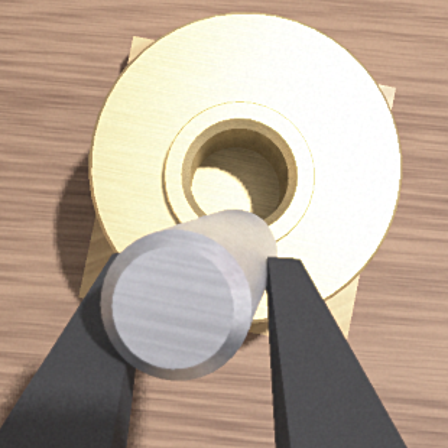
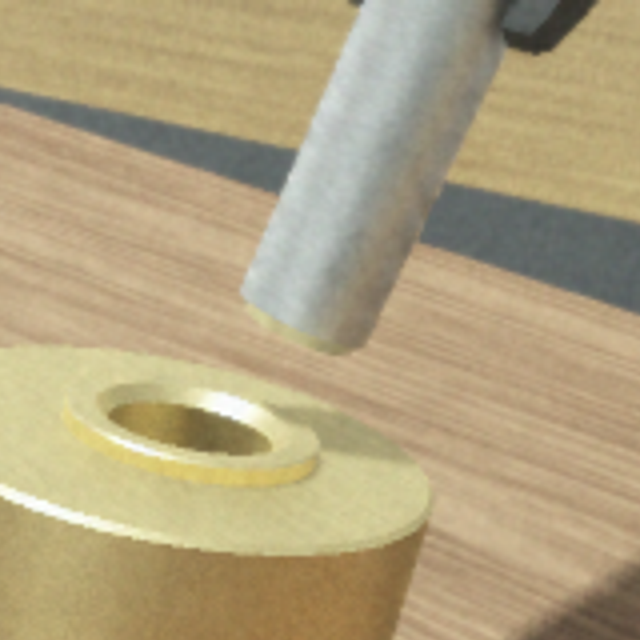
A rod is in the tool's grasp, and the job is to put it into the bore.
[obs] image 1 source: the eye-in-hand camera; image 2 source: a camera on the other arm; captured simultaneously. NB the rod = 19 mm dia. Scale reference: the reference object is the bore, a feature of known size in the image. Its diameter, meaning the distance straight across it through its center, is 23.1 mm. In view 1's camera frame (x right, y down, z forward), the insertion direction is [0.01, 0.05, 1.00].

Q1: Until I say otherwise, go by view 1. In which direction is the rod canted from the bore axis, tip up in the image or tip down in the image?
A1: Up

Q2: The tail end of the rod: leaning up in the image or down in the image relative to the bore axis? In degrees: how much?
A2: 9 degrees down

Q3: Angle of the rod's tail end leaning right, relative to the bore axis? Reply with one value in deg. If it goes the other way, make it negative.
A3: -8

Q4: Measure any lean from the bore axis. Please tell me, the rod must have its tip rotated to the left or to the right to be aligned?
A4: To the left.

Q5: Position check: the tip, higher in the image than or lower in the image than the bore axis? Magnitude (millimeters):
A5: 18 mm lower

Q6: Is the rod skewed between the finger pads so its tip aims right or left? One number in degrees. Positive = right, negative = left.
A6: 7
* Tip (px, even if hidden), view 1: (234,252)
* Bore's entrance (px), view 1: (239,175)
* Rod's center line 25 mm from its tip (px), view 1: (220,264)
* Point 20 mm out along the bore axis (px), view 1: (243,159)
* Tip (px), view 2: (296,331)
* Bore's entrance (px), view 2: (193,417)
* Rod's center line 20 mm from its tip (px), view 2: (363,185)
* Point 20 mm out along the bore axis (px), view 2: (226,264)
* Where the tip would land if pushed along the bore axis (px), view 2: (279,403)
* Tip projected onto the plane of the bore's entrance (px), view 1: (232,255)

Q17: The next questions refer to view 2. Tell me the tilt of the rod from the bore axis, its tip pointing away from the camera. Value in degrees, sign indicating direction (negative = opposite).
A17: -4

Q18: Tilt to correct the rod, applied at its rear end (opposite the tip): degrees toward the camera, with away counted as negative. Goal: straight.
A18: 4°

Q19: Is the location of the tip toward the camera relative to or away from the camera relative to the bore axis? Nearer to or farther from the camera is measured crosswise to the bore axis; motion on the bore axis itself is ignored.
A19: Away
